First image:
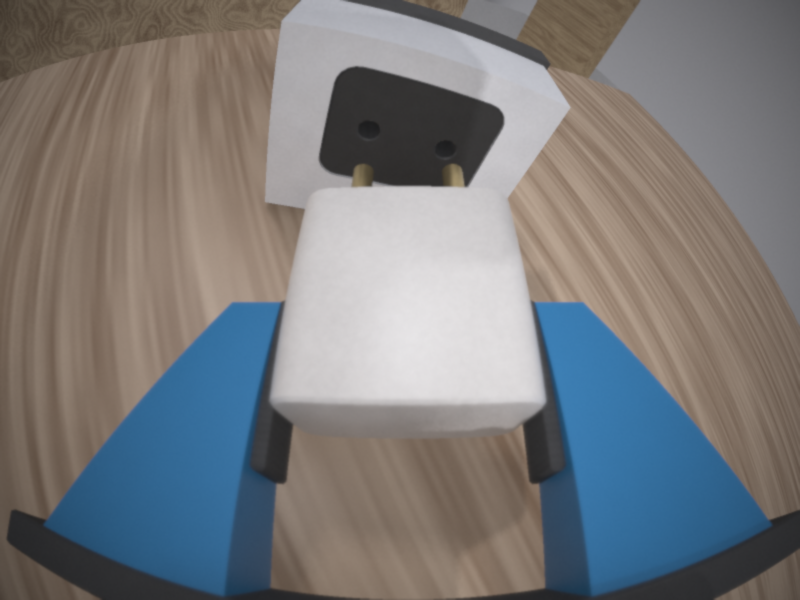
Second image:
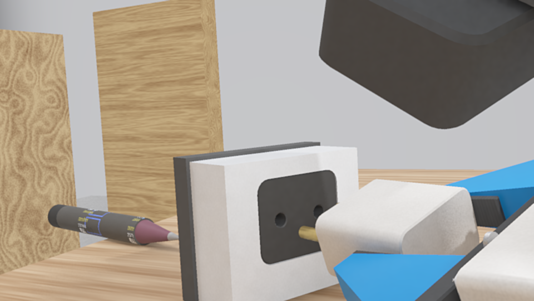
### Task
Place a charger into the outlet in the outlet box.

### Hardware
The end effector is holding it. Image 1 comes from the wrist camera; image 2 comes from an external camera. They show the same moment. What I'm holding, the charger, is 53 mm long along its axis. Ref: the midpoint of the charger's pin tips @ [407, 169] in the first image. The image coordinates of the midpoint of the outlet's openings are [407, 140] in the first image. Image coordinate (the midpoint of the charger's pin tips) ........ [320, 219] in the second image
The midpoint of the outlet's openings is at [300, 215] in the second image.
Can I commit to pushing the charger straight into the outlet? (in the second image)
Not yet. Twist the charger 18° clockwise, as seen from its rear end. Then slide it straight in.
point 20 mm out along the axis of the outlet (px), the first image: [407, 196]
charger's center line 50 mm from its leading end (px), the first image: [407, 404]
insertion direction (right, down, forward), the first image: [0.00, -0.85, 0.52]
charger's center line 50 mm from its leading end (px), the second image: [434, 241]
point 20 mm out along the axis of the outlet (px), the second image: [337, 222]
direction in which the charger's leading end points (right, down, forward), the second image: [-0.61, -0.03, 0.80]
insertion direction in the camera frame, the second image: [-0.61, -0.03, 0.80]
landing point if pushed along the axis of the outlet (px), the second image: [300, 215]
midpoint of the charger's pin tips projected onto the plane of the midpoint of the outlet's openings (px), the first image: [407, 140]
